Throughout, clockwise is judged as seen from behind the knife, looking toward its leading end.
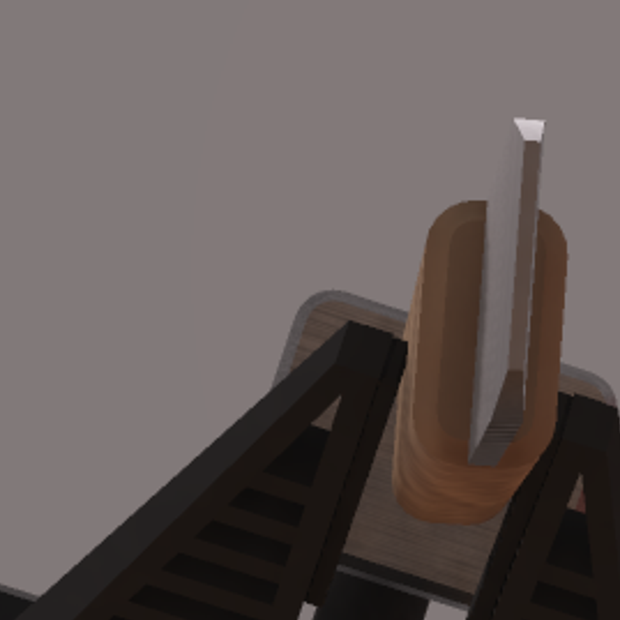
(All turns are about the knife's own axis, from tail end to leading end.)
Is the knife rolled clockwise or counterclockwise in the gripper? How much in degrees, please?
Clockwise, 14°
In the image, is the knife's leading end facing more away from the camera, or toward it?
Toward
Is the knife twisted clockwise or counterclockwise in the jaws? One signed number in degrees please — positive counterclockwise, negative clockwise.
-14
